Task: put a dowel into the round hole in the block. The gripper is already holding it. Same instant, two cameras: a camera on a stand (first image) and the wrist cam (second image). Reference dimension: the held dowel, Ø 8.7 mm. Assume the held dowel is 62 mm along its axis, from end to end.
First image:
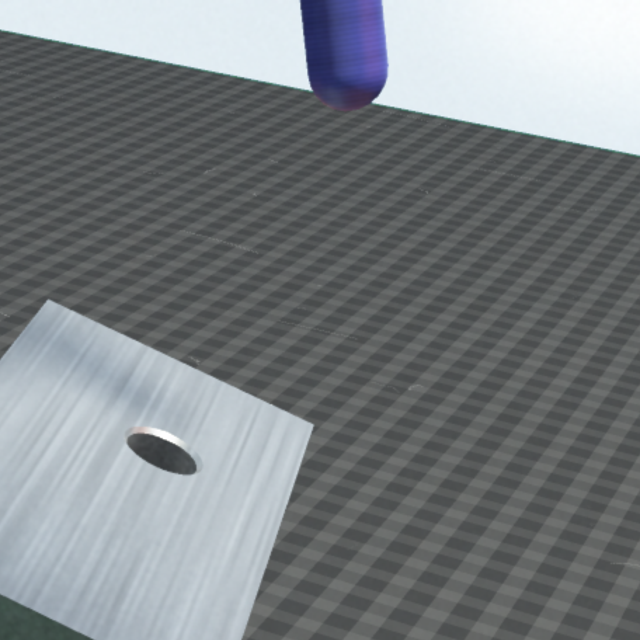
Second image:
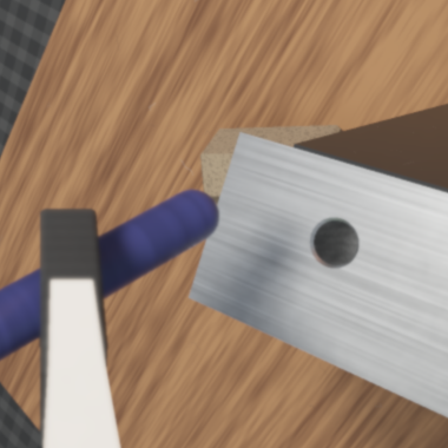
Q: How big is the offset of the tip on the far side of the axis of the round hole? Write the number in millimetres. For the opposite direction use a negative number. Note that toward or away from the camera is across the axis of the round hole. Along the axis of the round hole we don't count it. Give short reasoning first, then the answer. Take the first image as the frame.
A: The first image: tip at [351, 110], round hole at [163, 450]
The second image: tip at [210, 205], round hole at [334, 242]
Let g be the gap along the axis, d the offset away from the first image's camera, and s the offset to the right in the first image
s ≈ 2.5 mm
In the first image it looks 42.6 mm out along the axis: 0.91 g + 0.41 d = 42.6
In the second image it looks 20.0 mm out along the axis: 0.38 g + 0.91 d - 0.18 s = 20.0
Solving: g = 45.2 mm, d = 3.6 mm
Answer: 3.6

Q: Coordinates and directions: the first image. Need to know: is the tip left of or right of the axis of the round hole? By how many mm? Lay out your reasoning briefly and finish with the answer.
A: Tip at [351, 110], round hole at [163, 450]
Gap along the axis ≈ 45.3 mm
Pushed straight in, it lands at [187, 448]
Its miss has a component of 20.9 px right
Scale that way ≈ 8.29 px/mm
Offset = 20.9 / 8.29 = 2.5 mm
Answer: 2.5 mm right

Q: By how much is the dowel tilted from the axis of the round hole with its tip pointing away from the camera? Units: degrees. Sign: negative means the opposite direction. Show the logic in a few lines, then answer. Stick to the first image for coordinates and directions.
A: If it were straight, the dowel would be seen about 77° from end-on
It's seen about 86° from end-on
Its tail end leans 86 - 77 = 9° farther from the camera, so its tip points closer to the camera
Answer: -9

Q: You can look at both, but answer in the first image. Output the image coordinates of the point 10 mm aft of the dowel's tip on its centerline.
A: [342, 17]

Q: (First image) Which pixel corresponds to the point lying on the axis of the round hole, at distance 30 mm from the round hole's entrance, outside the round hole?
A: [268, 230]

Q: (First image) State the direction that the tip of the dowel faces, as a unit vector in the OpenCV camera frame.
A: [0.15, 0.96, 0.25]

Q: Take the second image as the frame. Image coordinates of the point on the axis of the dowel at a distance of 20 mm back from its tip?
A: [122, 255]

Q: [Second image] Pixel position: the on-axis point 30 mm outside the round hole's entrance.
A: [266, 232]

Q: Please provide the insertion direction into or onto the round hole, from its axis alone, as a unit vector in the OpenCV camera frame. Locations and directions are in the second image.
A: [0.65, 0.16, 0.74]

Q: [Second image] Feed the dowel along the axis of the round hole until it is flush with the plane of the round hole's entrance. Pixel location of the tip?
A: [322, 225]

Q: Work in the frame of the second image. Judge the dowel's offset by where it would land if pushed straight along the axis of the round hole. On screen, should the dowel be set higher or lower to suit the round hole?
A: lower

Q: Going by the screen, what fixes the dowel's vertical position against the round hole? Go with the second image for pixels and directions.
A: Bring it lower
